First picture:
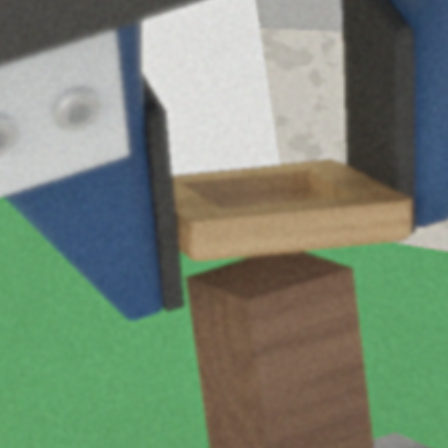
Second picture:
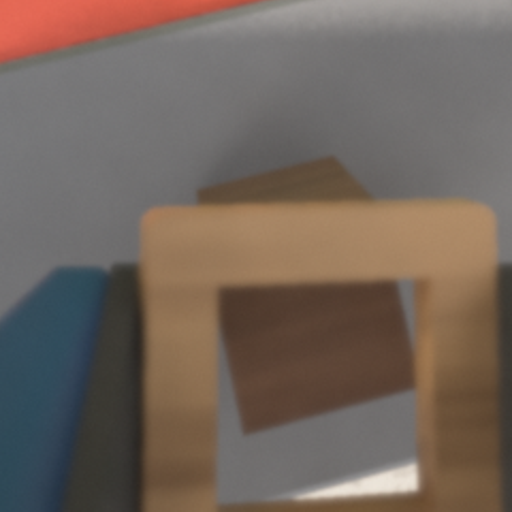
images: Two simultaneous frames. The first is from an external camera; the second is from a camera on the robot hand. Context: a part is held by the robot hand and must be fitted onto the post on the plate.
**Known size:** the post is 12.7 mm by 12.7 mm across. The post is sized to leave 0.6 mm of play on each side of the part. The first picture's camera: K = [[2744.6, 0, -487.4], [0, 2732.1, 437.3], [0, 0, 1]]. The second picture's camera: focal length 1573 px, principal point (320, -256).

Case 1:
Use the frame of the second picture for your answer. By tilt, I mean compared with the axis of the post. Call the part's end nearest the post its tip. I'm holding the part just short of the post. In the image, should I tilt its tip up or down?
Up
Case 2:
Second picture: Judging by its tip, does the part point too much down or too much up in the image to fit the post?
down
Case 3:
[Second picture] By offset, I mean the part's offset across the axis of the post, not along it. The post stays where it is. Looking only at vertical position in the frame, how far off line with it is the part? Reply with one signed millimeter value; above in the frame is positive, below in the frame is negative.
-2.9 mm
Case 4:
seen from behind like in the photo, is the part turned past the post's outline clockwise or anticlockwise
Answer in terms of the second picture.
clockwise
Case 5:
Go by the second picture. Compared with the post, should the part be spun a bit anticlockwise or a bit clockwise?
anticlockwise
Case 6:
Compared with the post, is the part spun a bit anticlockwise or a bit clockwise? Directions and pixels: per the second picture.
clockwise
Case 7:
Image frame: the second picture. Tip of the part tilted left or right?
Left
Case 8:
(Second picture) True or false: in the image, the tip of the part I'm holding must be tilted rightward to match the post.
True
